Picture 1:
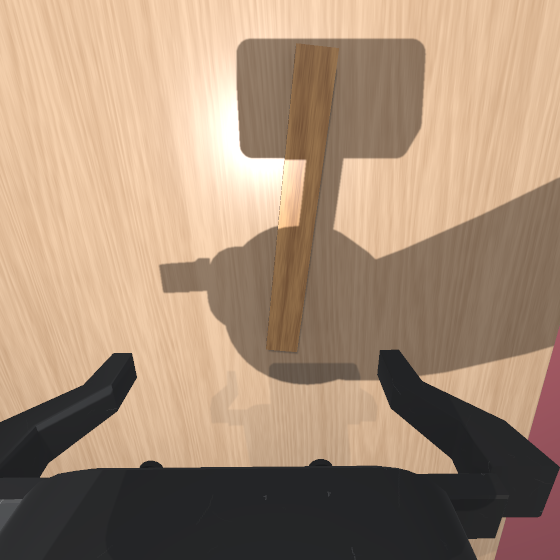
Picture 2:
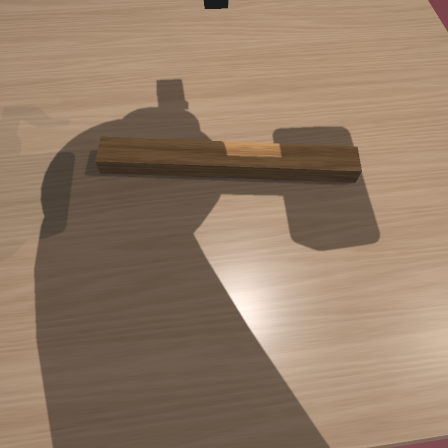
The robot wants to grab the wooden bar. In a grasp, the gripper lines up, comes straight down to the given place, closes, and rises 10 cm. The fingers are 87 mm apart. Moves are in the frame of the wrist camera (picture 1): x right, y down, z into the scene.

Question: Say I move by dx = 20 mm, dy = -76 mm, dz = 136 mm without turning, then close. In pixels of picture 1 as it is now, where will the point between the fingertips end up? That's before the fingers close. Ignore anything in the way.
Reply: (295, 217)

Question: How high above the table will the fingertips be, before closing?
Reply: 5 mm

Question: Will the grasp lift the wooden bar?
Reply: Yes
